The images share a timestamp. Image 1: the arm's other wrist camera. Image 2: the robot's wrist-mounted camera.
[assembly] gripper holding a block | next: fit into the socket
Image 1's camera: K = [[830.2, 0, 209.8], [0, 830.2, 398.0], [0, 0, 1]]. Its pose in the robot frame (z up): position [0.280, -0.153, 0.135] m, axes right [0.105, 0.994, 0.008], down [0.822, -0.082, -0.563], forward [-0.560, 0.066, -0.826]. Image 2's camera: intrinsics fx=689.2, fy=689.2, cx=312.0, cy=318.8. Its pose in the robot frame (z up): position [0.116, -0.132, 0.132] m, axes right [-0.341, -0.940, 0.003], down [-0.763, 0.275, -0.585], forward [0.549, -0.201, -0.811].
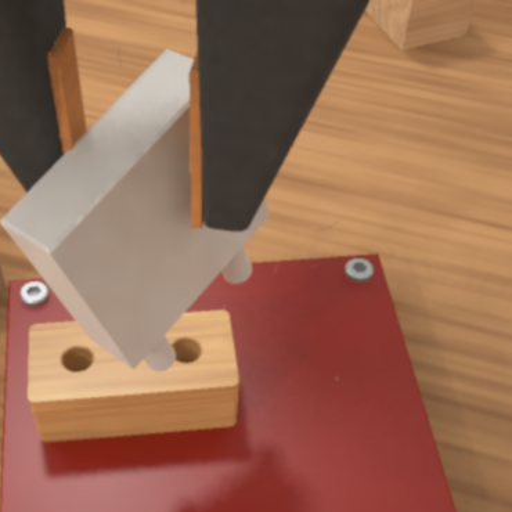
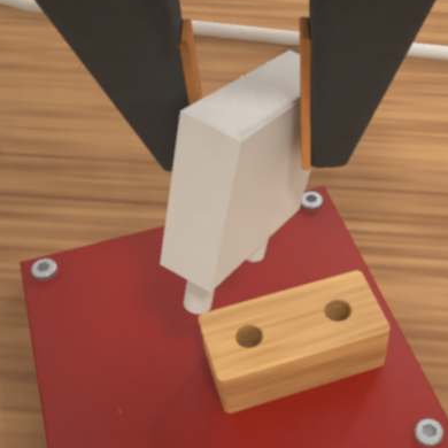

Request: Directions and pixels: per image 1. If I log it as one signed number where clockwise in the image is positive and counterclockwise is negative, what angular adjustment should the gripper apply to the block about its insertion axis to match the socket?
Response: 41.8°
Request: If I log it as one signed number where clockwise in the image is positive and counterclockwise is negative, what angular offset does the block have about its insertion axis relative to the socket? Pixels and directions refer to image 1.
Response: -41.8°
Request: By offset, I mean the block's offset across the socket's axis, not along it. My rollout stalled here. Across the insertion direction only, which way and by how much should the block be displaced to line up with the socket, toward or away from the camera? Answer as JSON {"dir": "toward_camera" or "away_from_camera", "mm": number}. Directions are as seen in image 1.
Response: {"dir": "away_from_camera", "mm": 3.7}
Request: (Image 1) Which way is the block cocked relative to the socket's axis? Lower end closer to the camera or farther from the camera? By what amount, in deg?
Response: 5.0 deg farther
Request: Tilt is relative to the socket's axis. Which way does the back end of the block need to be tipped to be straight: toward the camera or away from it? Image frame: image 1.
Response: The back end needs to be tipped away from the camera.
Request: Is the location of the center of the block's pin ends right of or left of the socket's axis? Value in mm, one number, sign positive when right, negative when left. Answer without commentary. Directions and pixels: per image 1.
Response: 11.7
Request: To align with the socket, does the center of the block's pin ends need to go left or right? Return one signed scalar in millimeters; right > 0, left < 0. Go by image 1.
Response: -11.7
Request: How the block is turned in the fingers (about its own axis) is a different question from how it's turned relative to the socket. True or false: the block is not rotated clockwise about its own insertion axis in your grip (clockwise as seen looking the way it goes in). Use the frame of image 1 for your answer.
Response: False
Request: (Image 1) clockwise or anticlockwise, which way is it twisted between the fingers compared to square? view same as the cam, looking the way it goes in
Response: clockwise
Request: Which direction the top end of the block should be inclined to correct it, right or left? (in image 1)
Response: It should be inclined to the right.
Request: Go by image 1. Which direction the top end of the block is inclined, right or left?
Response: It is inclined to the left.
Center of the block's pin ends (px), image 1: (201, 316)
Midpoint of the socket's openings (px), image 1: (132, 354)
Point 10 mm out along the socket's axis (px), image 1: (127, 316)
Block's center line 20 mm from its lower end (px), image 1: (159, 237)
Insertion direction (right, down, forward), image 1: [-0.01, 0.56, 0.83]
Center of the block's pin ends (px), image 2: (225, 279)
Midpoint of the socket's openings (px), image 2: (293, 322)
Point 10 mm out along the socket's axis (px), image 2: (292, 291)
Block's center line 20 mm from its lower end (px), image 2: (245, 190)
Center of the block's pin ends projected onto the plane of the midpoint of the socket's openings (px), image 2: (232, 322)
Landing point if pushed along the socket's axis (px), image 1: (201, 367)
